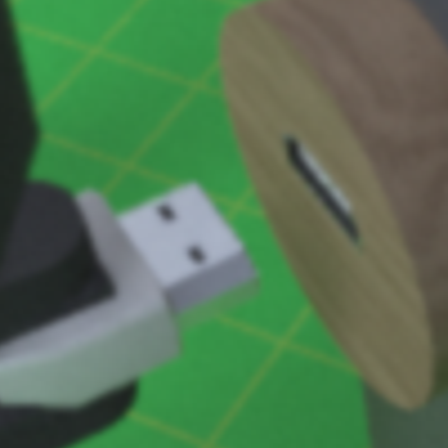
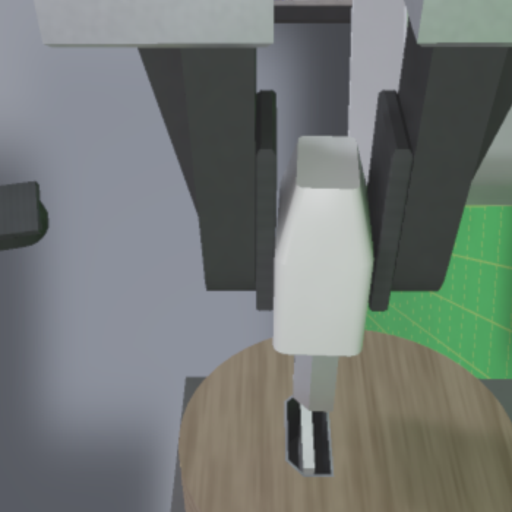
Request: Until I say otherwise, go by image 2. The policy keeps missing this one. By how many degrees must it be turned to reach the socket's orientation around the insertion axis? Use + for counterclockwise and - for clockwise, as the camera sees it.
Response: 3°
